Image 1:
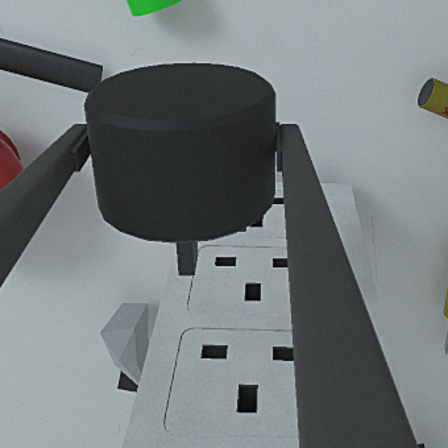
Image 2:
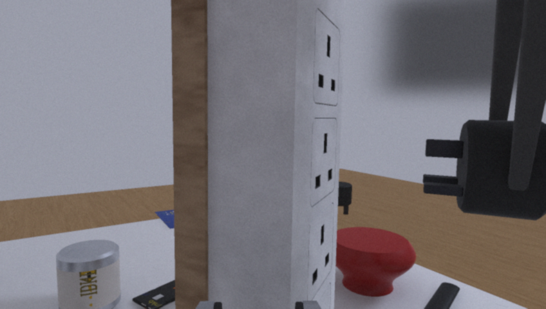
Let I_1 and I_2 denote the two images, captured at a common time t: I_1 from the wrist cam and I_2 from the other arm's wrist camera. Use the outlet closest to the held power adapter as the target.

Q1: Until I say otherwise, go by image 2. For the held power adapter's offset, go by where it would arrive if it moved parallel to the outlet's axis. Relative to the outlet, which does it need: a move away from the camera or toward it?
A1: toward

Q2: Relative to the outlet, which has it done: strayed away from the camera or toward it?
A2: away

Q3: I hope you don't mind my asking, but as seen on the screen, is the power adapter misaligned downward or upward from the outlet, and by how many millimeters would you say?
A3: Upward, 0.9 mm
